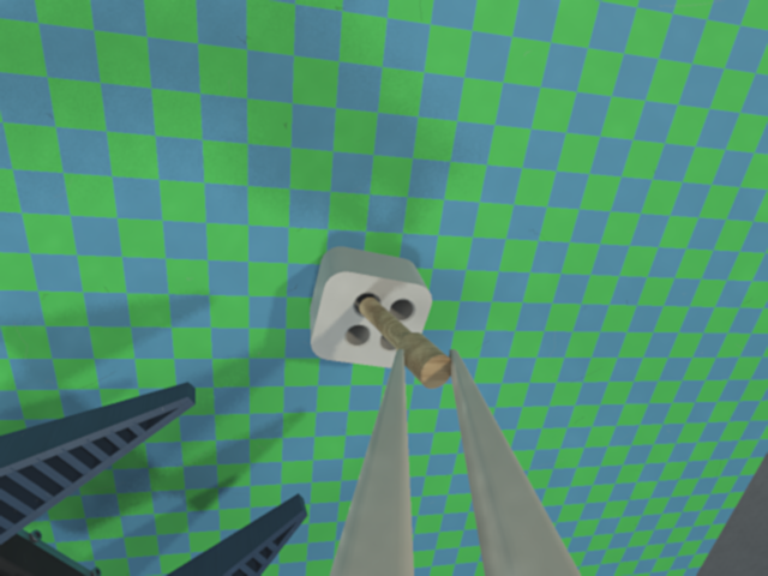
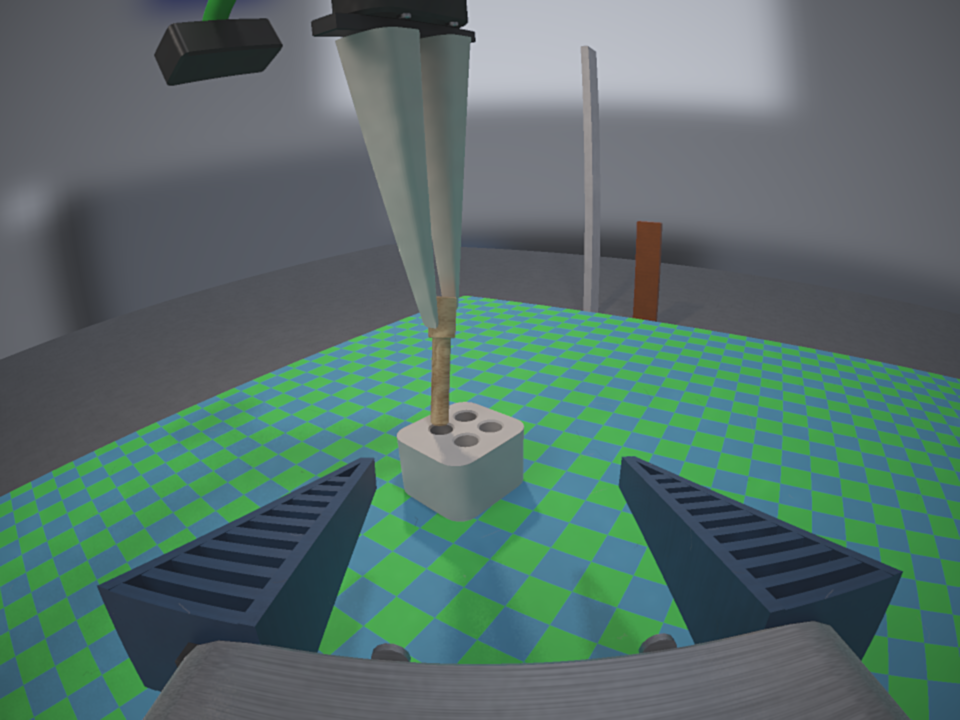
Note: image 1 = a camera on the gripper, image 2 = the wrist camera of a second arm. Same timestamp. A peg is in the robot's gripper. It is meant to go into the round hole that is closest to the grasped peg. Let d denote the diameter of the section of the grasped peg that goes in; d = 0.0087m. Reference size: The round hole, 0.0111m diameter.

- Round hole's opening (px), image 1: [367, 305]
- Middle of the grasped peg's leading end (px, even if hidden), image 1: [367, 305]
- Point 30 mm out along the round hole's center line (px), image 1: [377, 341]
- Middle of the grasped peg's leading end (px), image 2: [439, 424]
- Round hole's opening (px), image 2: [441, 428]
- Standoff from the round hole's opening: 2.1 mm
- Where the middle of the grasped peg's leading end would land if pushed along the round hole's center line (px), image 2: [439, 428]
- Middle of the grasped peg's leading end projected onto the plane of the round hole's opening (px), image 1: [367, 303]
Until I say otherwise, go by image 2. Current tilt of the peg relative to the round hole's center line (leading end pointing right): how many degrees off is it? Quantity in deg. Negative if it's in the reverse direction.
-6
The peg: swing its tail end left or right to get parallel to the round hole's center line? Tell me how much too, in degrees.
6° left
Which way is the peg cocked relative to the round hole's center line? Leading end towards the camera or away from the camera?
Towards
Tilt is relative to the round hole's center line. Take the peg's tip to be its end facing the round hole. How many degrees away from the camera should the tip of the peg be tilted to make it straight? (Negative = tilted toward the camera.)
15°
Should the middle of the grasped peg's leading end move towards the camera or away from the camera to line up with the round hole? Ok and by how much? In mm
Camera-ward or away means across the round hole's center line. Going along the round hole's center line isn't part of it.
0.4 mm towards
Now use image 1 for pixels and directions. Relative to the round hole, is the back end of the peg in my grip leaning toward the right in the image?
Yes
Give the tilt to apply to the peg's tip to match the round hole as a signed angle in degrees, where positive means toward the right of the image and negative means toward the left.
+16°
